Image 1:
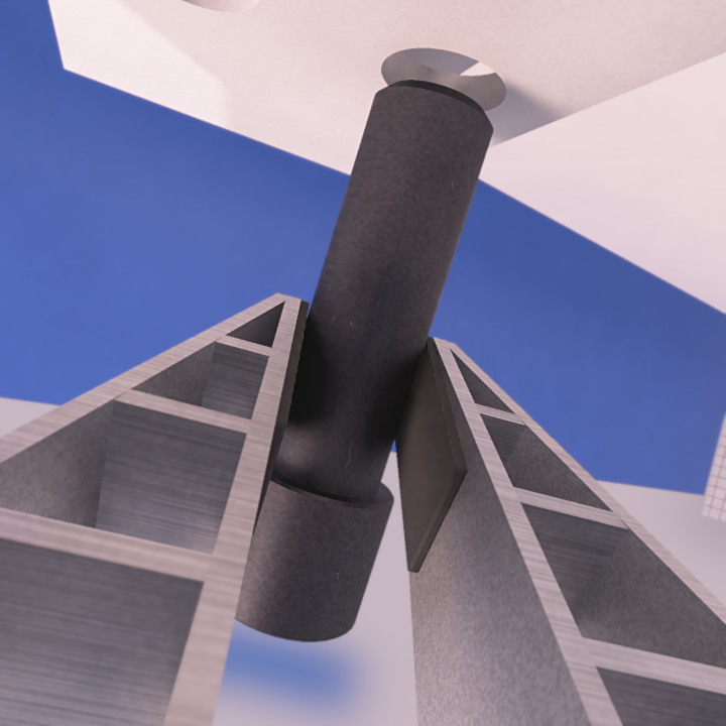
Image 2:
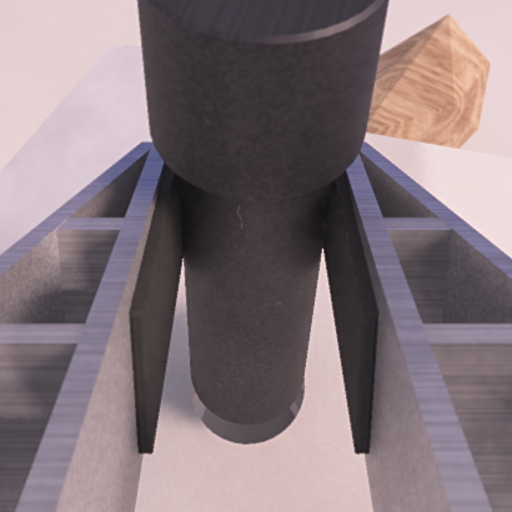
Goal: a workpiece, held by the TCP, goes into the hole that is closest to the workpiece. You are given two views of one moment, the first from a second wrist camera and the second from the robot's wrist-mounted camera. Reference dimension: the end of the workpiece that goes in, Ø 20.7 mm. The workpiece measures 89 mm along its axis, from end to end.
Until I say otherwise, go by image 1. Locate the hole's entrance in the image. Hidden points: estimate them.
(442,83)
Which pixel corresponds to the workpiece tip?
(436,104)
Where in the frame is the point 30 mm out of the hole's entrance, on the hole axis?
(399,260)
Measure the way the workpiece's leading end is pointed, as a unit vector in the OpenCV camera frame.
[0.30, -0.95, -0.08]
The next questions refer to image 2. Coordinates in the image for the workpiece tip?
(247,372)
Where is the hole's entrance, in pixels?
(247,383)
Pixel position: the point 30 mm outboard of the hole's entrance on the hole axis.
(241,306)
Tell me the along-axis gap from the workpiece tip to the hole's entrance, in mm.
3.2
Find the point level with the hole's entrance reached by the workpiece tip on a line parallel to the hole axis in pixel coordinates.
(248,379)
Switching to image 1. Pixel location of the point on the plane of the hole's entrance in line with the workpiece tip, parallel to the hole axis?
(441,85)
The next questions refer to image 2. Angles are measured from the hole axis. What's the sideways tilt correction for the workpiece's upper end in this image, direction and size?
Left, 3°
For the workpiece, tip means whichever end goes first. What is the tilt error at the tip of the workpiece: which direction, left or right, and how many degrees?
Left, 3°
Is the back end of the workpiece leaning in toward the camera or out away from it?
away
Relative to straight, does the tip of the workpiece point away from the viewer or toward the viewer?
toward
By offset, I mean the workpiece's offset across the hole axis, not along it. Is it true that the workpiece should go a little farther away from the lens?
No
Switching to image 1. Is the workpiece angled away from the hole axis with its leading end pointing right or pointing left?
right
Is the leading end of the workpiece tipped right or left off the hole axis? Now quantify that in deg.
4 deg right
